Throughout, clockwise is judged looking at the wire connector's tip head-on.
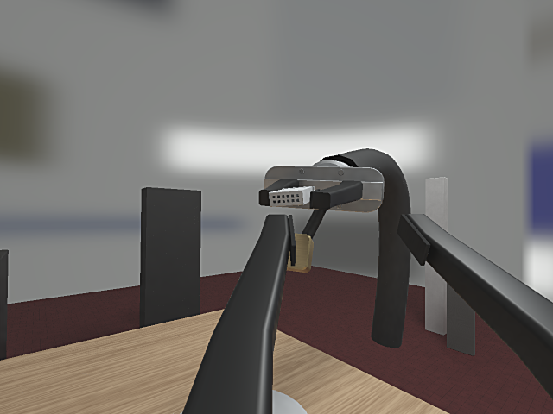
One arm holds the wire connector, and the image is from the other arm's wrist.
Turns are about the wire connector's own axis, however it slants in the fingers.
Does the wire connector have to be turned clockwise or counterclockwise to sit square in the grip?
clockwise
